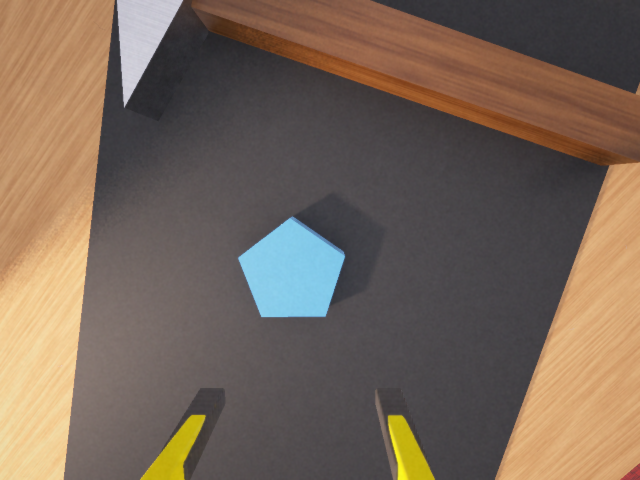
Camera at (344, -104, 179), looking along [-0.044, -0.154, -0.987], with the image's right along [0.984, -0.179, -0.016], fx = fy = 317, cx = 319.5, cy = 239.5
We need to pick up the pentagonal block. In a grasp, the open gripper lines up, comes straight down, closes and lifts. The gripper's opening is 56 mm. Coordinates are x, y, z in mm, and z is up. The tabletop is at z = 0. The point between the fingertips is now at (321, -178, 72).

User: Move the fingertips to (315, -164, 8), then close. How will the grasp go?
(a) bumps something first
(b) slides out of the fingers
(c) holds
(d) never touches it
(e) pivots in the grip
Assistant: c

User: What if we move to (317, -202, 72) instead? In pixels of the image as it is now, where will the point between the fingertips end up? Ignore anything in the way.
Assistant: (301, 452)

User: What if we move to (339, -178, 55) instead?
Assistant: (343, 363)

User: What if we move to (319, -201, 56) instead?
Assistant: (308, 421)

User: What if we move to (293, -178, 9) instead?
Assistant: (259, 332)
